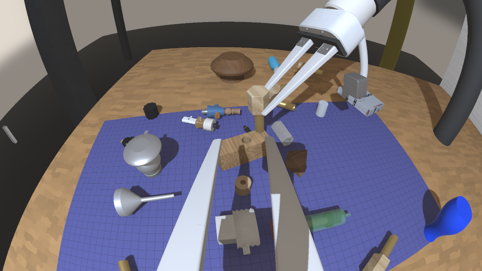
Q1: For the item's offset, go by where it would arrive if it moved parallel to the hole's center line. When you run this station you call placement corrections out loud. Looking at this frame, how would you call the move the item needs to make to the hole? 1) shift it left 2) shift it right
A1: 1
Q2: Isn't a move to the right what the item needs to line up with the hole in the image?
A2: No
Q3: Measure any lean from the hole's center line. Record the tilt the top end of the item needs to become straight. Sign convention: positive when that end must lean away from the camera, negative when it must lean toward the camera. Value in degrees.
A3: 3°
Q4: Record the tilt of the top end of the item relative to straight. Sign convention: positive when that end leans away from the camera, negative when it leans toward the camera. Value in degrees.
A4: -3°
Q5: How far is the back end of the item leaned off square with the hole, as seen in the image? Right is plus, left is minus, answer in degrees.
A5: -6°
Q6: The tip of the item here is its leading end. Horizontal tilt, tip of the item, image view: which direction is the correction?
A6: Left
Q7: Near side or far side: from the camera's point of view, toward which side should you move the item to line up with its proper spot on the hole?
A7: Near side
